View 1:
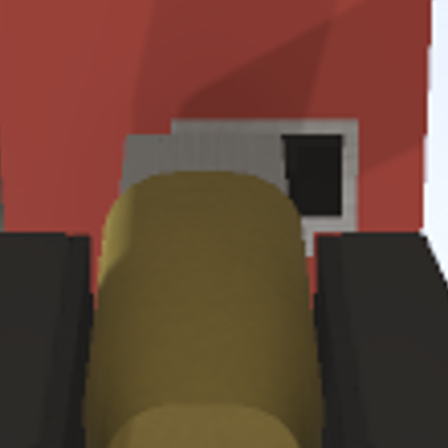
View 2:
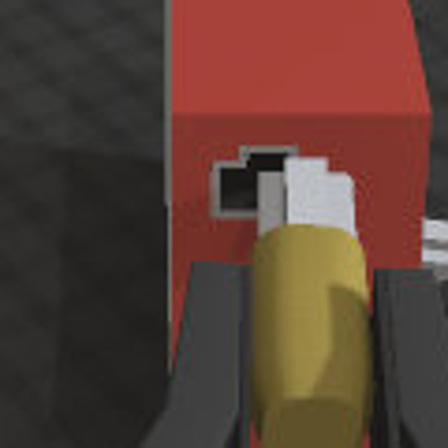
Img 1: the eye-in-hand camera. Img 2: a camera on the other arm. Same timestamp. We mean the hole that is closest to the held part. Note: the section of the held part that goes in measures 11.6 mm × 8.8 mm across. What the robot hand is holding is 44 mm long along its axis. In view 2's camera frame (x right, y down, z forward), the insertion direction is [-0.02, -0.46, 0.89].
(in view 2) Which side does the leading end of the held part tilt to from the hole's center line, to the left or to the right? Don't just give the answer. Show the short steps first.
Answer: Leading end at (303, 193)
30 mm back along its center line: (309, 350)
If it were straight, that would be at (319, 354)
The difference has a component of 9.6 px to the left
At about 8.93 px/mm, that's 9.6 / 8.93 = 1.1 mm
Its tail end leans asin(1.1 / 30) = 2° that way, so its leading end points to the right
=> Right
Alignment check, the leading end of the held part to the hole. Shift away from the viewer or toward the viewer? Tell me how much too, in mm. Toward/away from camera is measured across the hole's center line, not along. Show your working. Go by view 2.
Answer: View 2: leading end at (303, 193), hole at (267, 189)
View 1: leading end at (203, 173), hole at (264, 176)
Let g be the gap along the axis, d the offset away from view 2's camera, and s the offset to the right in view 2
s ≈ 4.5 mm
In view 2 it looks 0.9 mm out along the axis: 0.59 g + 0.8 d - 0.01 s = 0.9
In view 1 it looks -0.1 mm out along the axis: 0.37 g - 0.92 d + 0.1 s = -0.1
Solving: g = 0.5 mm, d = 0.8 mm
=> 0.8 mm toward
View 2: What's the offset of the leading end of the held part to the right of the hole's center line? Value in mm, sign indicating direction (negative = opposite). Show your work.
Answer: Leading end at (303, 193), hole at (267, 189)
Gap along the axis ≈ 0.4 mm
Pushed straight in, it lands at (303, 191)
Its miss has a component of 36.0 px to the right
Scale that way ≈ 7.93 px/mm
Offset = 36.0 / 7.93 = 4.5 mm
=> 4.5
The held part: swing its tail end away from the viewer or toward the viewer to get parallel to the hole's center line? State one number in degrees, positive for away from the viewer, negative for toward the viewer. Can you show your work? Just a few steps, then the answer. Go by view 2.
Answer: If it were straight, the held part would be seen about 37° from end-on
It's seen about 35° from end-on
Its tail end leans 37 - 35 = 2° toward the viewer, so its leading end points away from the viewer
=> 2
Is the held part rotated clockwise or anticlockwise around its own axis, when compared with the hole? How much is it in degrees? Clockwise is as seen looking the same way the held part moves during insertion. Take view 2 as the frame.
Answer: 1° clockwise
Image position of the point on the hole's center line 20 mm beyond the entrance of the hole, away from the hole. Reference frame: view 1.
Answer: (262, 289)
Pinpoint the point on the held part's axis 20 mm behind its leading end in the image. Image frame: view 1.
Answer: (203, 291)
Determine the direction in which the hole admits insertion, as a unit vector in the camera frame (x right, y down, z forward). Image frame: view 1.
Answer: [0.04, -0.47, 0.88]
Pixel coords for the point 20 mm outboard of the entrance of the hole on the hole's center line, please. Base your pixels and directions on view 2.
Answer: (274, 291)
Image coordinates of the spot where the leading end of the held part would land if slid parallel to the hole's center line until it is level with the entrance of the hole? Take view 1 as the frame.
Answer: (203, 171)
